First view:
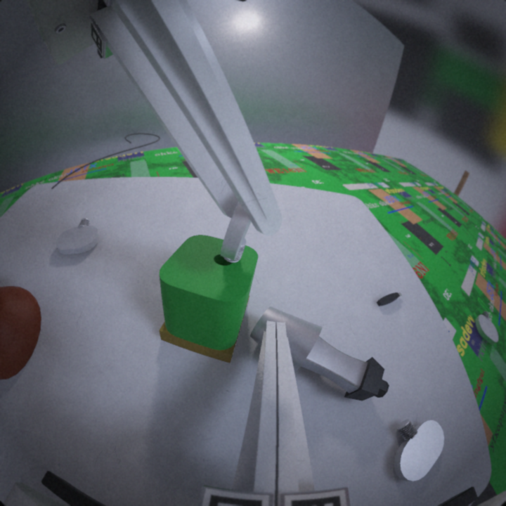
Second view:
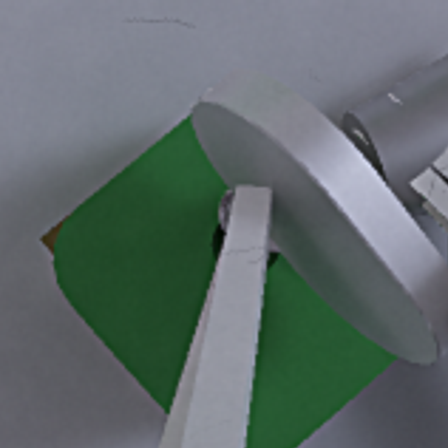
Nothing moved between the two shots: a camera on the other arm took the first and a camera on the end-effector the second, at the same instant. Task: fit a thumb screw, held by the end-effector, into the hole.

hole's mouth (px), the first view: (223, 259)
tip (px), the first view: (231, 255)
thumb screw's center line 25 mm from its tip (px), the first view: (244, 218)
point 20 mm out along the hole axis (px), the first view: (228, 224)
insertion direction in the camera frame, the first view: [-0.18, 0.84, 0.52]
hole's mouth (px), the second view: (246, 244)
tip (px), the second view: (248, 212)
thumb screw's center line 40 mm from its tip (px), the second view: (379, 230)
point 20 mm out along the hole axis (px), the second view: (267, 251)
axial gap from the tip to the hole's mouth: 1.2 mm
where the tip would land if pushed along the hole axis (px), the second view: (247, 212)
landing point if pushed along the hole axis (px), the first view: (231, 257)
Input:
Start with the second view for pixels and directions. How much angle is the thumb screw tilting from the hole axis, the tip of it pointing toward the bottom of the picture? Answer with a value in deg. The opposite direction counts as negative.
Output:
-2
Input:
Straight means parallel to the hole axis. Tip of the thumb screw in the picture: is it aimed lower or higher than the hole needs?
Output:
higher
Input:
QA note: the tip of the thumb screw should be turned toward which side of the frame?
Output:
Right
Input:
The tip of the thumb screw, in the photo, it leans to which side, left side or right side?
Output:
left
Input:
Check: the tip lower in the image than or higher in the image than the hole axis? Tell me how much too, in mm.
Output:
higher, 4.7 mm
